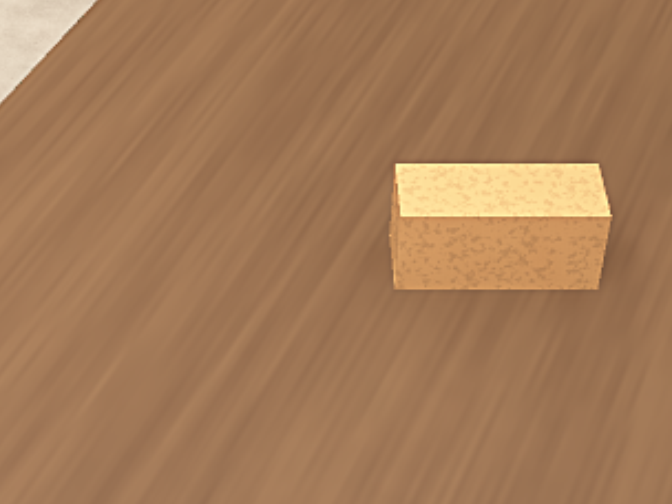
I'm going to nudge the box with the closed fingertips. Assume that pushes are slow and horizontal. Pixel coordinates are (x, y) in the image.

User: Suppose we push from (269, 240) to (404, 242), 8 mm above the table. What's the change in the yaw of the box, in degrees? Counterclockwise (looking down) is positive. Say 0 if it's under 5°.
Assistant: 0
